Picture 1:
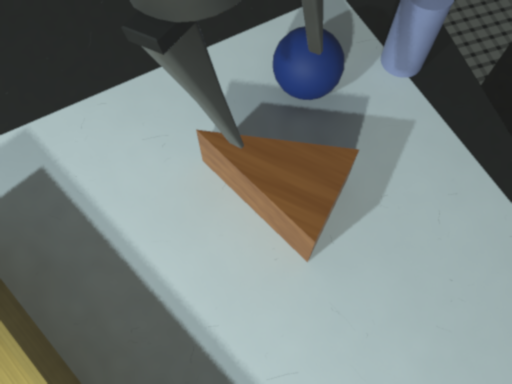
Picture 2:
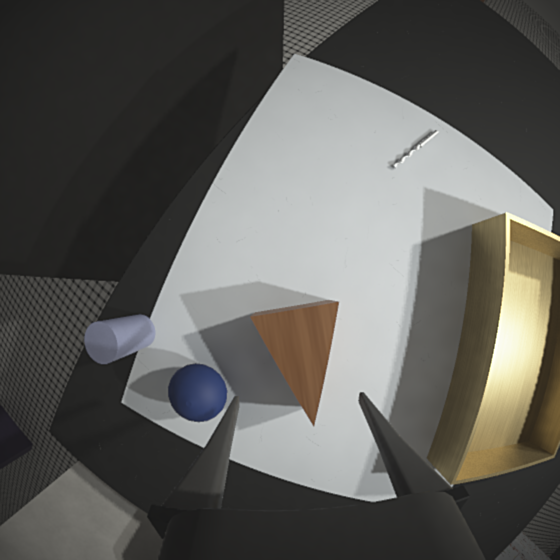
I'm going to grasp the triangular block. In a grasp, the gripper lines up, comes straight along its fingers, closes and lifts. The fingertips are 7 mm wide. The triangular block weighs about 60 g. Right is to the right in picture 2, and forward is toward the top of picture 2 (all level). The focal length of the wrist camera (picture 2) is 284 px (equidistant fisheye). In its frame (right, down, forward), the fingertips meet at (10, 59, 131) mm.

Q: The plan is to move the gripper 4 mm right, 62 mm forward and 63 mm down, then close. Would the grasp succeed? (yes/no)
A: no

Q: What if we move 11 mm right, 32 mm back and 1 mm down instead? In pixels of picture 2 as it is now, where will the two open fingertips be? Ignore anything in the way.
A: (263, 453) and (373, 445)

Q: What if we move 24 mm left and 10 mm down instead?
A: (198, 391) and (310, 392)
